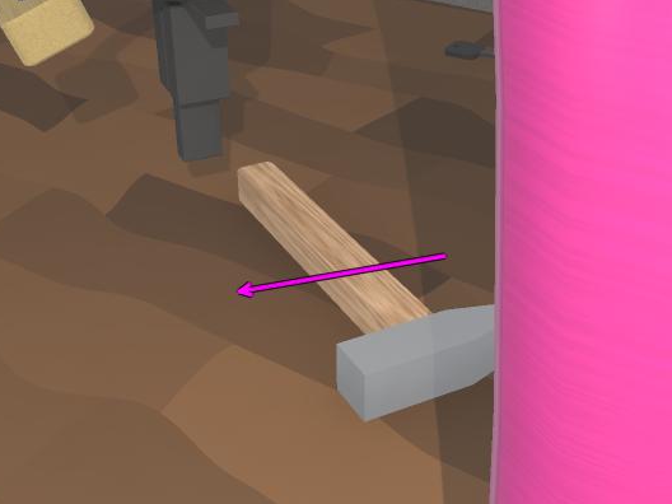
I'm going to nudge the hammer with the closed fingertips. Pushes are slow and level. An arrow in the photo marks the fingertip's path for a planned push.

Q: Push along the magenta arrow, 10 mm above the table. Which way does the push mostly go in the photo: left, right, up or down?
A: left

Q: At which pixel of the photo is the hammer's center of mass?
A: [415, 343]

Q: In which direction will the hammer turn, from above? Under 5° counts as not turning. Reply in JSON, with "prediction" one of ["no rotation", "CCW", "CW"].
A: {"prediction": "CCW"}
